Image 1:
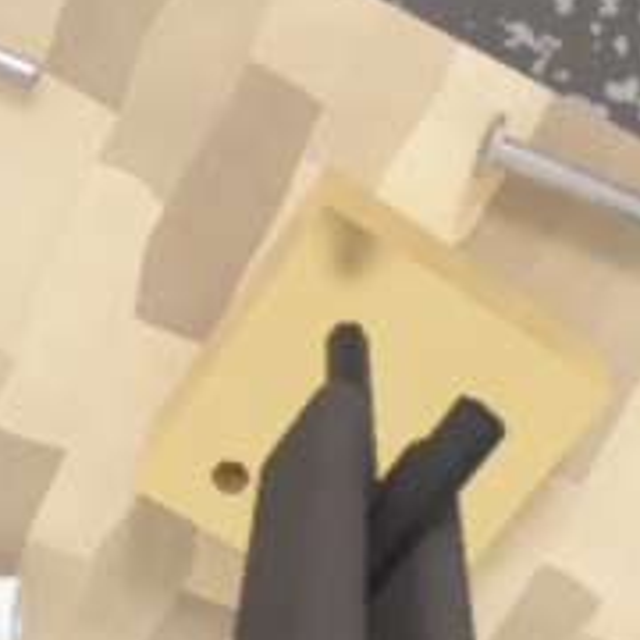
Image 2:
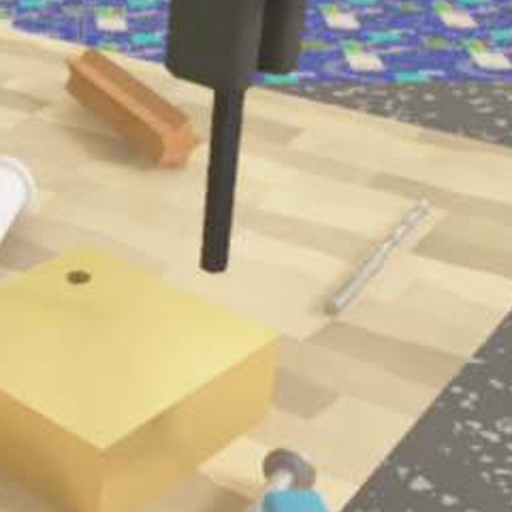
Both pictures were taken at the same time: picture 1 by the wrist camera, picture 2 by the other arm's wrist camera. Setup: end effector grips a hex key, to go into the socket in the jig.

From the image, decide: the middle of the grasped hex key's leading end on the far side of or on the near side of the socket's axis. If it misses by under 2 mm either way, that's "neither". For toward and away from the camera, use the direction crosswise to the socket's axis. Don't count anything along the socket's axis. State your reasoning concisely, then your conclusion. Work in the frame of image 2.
Image 2: tip at [213, 267], socket at [77, 277]
Image 1: tip at [347, 338], socket at [230, 477]
Let g be the gap along the axis, d the offset away from image 2's camera, and s the offset to the right in image 2
s ≈ 29.2 mm
In image 2 it looks 2.0 mm out along the axis: 0.87 g + 0.49 d - 0.03 s = 2.0
In image 1 it looks 13.4 mm across the axis (right is positive): -0.96 d - 0.28 s = 13.4
Solving: g = 16.0 mm, d = -22.5 mm
Final answer: Near side

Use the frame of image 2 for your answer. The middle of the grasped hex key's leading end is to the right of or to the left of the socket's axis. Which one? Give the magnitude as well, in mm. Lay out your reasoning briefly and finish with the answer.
Tip at [213, 267], socket at [77, 277]
Gap along the axis ≈ 16.0 mm
Pushed straight in, it lands at [206, 334]
Its miss has a component of 131.6 px right
Scale that way ≈ 4.51 px/mm
Offset = 131.6 / 4.51 = 29.2 mm
Final answer: 29.2 mm right
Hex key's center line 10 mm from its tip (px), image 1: [348, 365]
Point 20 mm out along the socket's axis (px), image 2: [78, 196]
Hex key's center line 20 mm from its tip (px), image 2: [222, 174]
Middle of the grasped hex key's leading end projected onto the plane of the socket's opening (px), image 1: [347, 299]
